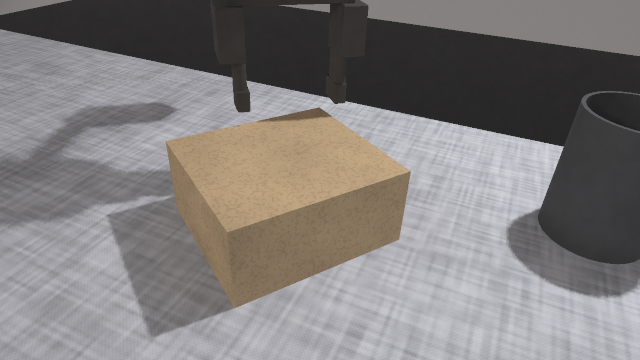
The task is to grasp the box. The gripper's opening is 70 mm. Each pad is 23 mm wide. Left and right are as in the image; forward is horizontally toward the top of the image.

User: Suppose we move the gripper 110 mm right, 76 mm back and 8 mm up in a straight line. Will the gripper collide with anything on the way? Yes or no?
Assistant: No
